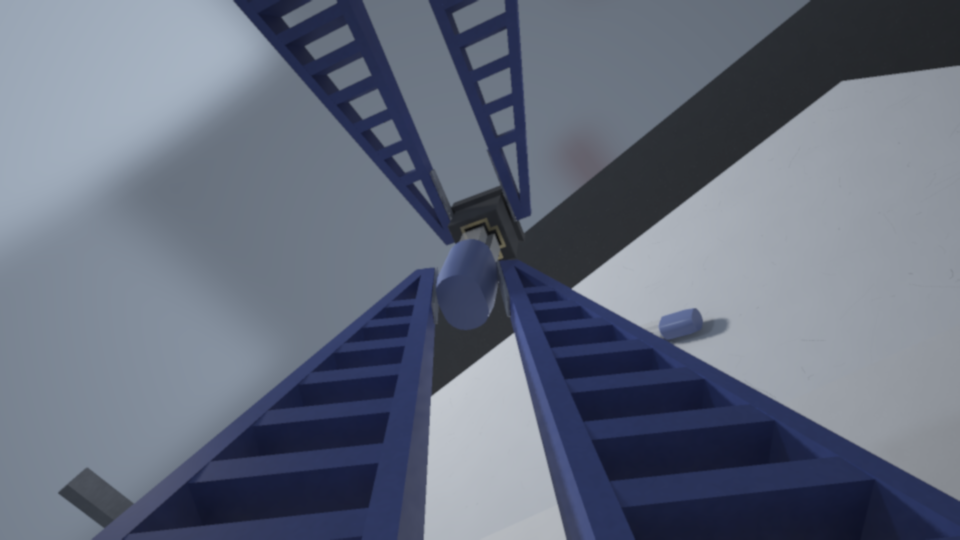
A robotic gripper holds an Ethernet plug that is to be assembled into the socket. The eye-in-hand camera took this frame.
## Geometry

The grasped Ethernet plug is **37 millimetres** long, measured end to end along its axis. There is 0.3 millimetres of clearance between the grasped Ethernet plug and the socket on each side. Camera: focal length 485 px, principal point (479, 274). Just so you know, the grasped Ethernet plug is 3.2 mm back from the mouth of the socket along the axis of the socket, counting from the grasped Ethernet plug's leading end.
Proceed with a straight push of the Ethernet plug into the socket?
Yes. It's lined up and straight, so push it straight in.
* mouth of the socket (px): (481, 242)
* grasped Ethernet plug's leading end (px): (480, 246)
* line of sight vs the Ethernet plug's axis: 22 degrees
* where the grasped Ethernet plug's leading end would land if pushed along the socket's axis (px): (481, 242)
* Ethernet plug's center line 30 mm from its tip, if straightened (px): (466, 289)
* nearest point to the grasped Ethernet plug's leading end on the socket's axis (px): (480, 246)
